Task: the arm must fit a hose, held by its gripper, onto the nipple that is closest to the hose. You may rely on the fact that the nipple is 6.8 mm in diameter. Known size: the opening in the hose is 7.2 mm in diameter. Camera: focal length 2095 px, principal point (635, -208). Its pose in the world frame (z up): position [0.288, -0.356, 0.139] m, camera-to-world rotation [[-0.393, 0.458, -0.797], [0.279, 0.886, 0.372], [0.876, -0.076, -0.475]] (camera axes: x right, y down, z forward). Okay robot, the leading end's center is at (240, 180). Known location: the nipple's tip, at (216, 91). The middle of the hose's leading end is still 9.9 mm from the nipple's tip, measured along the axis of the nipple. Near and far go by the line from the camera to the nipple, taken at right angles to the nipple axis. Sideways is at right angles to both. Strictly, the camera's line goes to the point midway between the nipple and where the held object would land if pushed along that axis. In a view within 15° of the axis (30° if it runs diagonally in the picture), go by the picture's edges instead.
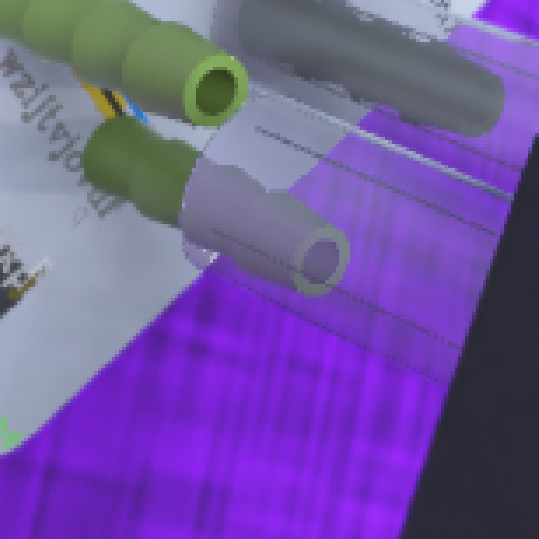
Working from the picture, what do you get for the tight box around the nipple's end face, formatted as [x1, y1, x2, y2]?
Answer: [183, 54, 248, 128]
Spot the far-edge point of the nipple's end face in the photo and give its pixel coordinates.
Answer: (243, 104)
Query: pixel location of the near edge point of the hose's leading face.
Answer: (194, 159)
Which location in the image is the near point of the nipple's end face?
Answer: (188, 77)
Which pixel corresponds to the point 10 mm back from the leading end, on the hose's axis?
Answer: (363, 237)
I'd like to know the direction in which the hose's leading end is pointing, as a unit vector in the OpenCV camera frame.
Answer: [-0.86, -0.28, 0.42]
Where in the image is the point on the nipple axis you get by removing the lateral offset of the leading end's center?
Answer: (297, 128)
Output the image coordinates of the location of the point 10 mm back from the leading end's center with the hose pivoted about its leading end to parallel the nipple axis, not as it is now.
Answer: (329, 225)
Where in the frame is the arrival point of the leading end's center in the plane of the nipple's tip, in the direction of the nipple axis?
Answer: (160, 139)
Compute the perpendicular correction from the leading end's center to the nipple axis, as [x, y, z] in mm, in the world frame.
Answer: [-4.8, -0.7, 1.9]
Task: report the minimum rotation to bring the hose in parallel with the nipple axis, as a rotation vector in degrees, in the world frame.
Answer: [15, 13, -7]
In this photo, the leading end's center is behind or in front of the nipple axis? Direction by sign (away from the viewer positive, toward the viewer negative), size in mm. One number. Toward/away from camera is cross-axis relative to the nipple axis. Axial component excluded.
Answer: -2.4
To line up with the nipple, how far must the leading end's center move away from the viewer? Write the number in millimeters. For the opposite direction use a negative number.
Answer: 2.4
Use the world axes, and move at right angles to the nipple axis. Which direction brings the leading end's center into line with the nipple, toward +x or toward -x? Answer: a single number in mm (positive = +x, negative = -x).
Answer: -4.8
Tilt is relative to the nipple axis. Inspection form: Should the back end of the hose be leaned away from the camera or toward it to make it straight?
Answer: The back end should be leaned 21° toward the camera.
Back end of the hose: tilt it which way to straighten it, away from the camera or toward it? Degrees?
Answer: Toward the camera, 21°
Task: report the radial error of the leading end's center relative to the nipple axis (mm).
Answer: 5.2
